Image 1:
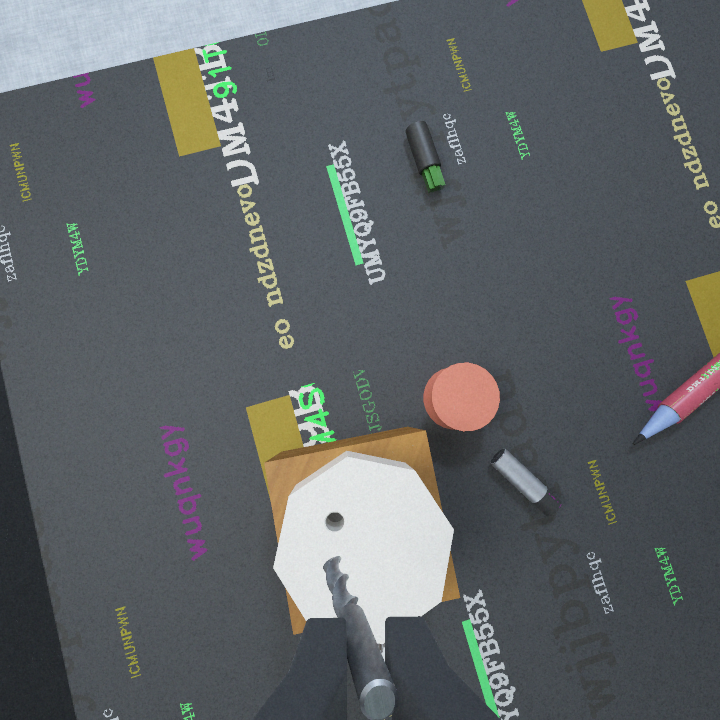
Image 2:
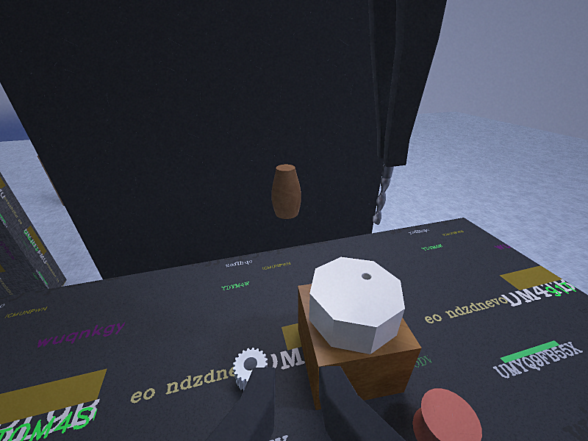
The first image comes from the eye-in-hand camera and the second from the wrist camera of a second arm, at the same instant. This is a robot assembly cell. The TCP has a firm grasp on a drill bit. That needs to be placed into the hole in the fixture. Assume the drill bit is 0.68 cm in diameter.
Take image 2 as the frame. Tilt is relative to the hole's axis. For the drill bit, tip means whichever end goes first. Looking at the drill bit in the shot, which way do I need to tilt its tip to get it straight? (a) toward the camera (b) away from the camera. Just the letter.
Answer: a
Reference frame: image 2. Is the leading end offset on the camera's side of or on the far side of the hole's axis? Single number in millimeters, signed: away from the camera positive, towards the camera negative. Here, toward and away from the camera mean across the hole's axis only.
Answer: 0.0
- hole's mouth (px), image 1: x=334, y=522
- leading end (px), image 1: x=332, y=562
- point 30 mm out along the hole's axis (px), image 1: x=333, y=540
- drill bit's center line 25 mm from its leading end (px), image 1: x=342, y=591
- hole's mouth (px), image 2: x=366, y=276
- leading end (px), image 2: x=375, y=222
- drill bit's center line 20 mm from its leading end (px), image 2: x=380, y=201
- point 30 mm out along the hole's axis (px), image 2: x=371, y=249
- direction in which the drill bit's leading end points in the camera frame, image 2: [0.02, 0.78, 0.63]
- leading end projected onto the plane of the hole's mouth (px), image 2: x=366, y=276
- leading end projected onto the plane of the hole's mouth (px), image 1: x=334, y=522
